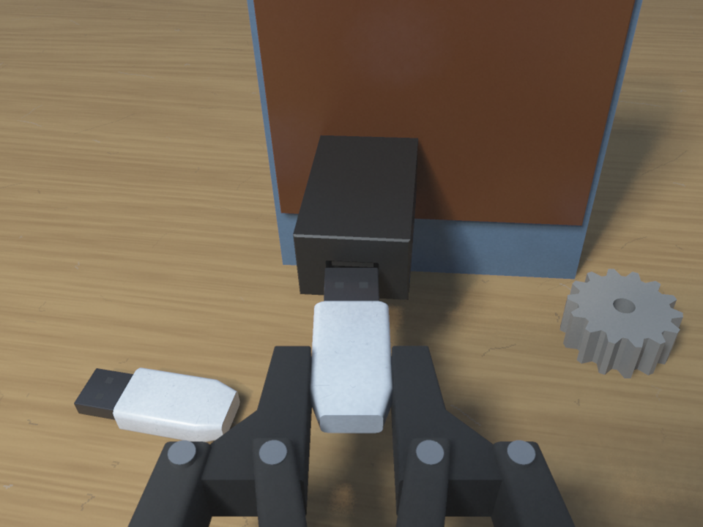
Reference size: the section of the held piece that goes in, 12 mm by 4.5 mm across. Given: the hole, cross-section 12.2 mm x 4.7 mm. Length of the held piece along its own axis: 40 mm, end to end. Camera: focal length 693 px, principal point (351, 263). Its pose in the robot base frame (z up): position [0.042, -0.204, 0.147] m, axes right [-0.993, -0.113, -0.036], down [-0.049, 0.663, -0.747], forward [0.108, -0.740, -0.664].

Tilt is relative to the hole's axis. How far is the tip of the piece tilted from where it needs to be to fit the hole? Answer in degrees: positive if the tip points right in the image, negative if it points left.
-6.6°

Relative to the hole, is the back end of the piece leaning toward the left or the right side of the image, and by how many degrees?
Toward the right side, 6.6 degrees

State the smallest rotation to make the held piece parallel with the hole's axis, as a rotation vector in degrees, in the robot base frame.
[1, 0, -6]

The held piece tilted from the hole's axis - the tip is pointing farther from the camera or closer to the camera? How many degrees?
0.4° closer

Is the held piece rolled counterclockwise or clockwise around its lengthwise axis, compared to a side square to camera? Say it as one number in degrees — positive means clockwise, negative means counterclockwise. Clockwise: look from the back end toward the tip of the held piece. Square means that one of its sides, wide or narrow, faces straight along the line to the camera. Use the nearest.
0.0

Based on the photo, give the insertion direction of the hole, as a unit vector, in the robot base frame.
[0.00, -1.00, 0.00]

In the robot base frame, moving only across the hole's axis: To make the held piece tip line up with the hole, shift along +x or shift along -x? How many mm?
0.0 mm

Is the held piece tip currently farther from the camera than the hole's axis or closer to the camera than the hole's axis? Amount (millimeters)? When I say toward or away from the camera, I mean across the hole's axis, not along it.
0.0 mm

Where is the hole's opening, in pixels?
(352, 269)

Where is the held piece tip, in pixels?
(351, 274)

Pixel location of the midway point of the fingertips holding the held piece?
(351, 366)

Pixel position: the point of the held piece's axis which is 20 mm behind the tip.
(351, 341)

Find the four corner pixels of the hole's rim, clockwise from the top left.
(325, 260), (378, 262), (378, 278), (326, 275)

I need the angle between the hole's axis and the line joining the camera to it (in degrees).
42.7

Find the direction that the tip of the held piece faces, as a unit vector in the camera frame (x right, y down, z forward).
[0.00, -0.68, 0.73]

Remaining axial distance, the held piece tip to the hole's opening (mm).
1.7 mm

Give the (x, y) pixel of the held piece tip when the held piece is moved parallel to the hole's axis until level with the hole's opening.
(352, 269)
